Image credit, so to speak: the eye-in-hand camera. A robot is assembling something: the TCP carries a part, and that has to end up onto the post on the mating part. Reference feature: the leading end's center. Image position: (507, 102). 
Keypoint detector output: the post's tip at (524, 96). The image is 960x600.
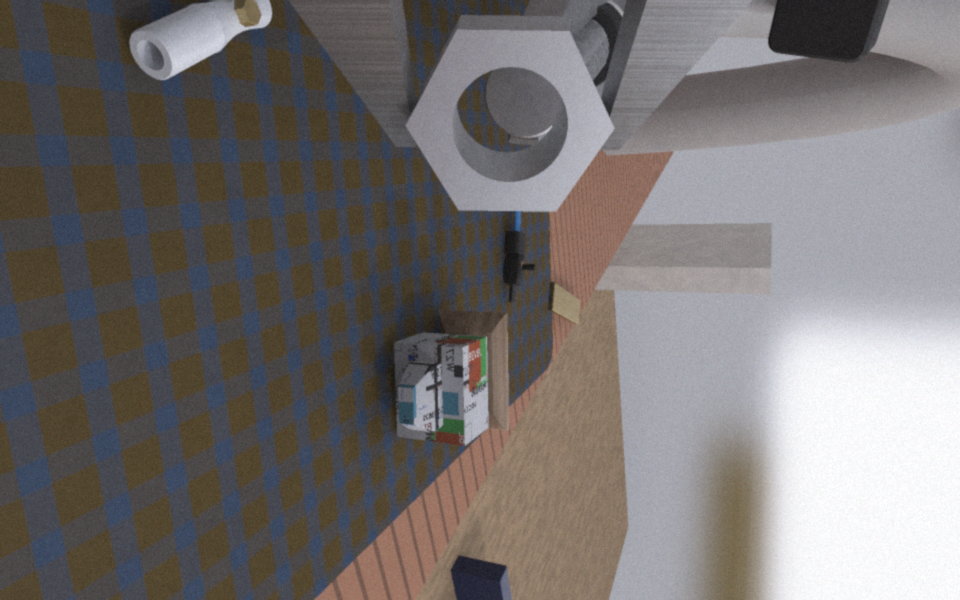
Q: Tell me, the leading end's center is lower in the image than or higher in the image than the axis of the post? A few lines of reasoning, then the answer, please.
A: Leading end at (507, 102), post at (524, 96)
Gap along the axis ≈ 21.7 mm
Pushed straight on, it lands at (529, 84)
Its miss has a component of 11.8 px up in the image
Scale that way ≈ 3.83 px/mm
Offset = 11.8 / 3.83 = 3.1 mm
Answer: Higher
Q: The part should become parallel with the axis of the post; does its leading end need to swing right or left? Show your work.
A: Leading end at (507, 102)
20 mm back along its center line: (509, 126)
If it were straight, that would be at (483, 122)
The difference has a component of 25.6 px right
At about 4.52 px/mm, that's 25.6 / 4.52 = 5.7 mm
Its rear end leans asin(5.7 / 20) = 17° that way, so its leading end points left
Answer: Right
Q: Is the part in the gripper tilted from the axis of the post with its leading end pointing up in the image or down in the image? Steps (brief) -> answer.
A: Leading end at (507, 102)
20 mm back along its center line: (509, 126)
If it were straight, that would be at (483, 122)
The difference has a component of 2.7 px down in the image
At about 4.7 px/mm, that's 2.7 / 4.7 = 0.6 mm
Its rear end leans asin(0.6 / 20) = 2° that way, so its leading end points up in the image
Answer: Up
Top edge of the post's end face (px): (525, 53)
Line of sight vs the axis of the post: 18°
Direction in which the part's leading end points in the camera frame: [0.02, -0.52, 0.85]
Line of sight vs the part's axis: 14°
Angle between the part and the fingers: 51°
